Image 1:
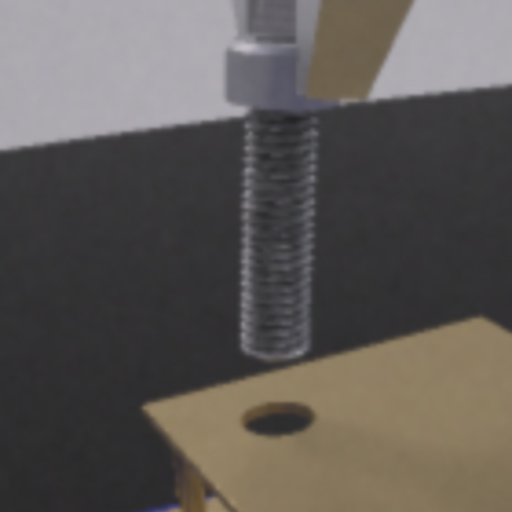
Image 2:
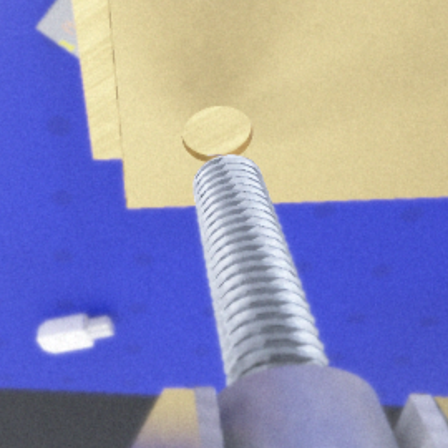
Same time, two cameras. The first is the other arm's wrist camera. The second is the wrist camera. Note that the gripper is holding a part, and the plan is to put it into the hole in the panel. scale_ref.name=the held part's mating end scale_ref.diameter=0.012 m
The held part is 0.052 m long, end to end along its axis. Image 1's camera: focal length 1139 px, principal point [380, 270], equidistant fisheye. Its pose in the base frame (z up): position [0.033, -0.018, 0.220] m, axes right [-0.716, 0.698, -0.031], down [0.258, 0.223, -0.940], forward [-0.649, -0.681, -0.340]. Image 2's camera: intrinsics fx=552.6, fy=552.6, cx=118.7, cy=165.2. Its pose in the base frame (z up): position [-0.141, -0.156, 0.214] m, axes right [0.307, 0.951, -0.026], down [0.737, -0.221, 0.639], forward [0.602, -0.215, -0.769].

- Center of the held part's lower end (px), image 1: [274, 347]
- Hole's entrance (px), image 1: [278, 418]
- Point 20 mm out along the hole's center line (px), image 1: [270, 313]
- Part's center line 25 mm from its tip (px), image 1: [278, 206]
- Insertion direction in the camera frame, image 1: [0.03, 0.94, 0.34]
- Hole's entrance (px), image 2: [217, 135]
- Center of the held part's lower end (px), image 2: [226, 181]
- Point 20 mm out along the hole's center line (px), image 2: [231, 209]
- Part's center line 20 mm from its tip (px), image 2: [248, 265]
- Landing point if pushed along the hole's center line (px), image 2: [217, 133]
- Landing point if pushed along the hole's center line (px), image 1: [280, 418]

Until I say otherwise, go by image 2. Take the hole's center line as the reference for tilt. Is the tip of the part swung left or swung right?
It's swung left.

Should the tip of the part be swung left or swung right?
It should be swung right.

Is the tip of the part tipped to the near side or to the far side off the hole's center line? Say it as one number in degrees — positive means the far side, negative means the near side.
4.5

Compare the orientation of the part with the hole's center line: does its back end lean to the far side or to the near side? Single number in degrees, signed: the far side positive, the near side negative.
-4.5

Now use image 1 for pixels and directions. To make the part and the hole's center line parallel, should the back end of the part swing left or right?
Left

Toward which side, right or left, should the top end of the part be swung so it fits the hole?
left
